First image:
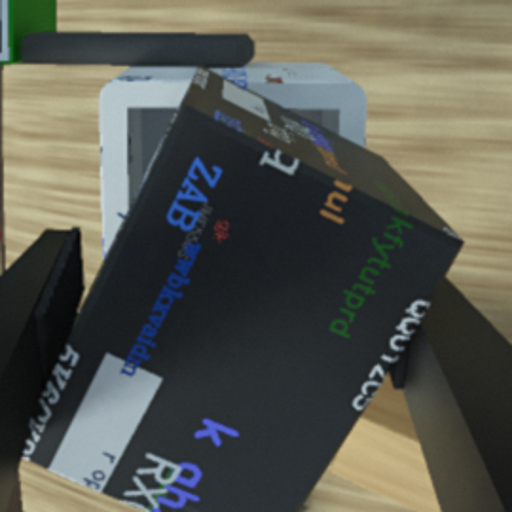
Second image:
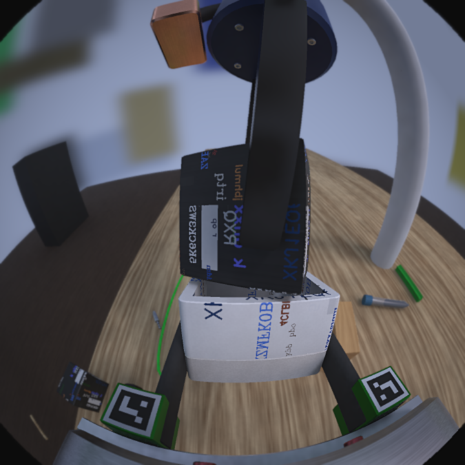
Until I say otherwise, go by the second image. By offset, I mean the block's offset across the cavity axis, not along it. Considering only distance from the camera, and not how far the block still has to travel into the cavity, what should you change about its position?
Move it farther from the camera
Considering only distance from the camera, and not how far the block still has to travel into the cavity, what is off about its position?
It is too close to the camera
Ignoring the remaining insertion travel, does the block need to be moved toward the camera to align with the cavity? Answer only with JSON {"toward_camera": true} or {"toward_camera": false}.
{"toward_camera": false}
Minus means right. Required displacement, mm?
-3.6 mm
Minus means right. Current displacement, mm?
3.6 mm
